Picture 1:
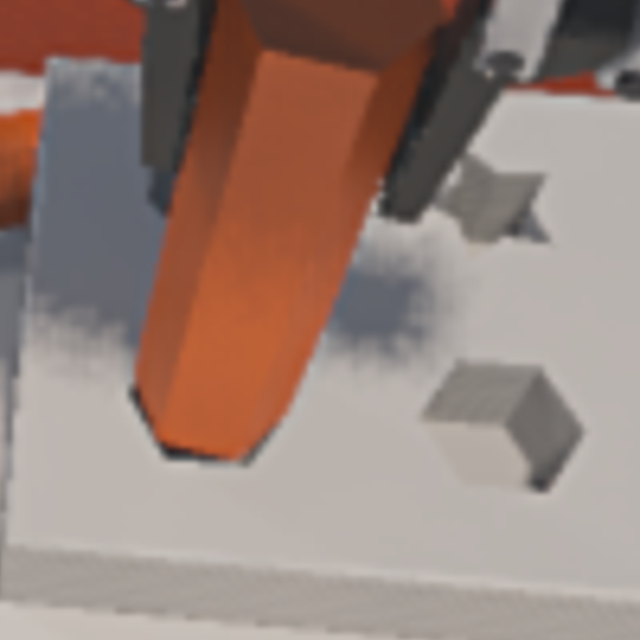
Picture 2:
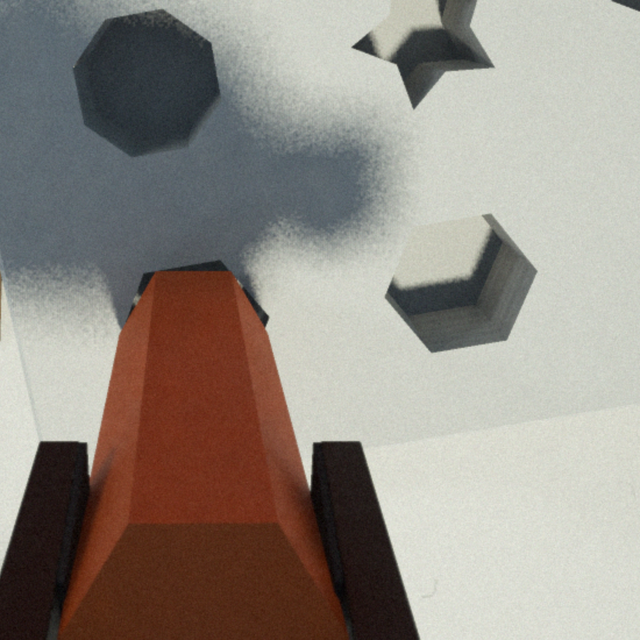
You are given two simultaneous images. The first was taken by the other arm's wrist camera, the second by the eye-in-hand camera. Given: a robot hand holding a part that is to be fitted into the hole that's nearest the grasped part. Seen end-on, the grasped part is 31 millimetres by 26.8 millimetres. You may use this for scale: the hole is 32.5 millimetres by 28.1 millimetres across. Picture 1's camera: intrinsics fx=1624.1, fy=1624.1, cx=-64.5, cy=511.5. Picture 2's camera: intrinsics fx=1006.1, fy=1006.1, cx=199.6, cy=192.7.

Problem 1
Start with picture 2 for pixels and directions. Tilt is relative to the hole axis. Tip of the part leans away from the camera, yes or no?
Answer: Yes

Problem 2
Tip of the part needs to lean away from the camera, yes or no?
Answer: No

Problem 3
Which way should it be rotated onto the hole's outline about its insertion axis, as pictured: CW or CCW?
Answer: CCW
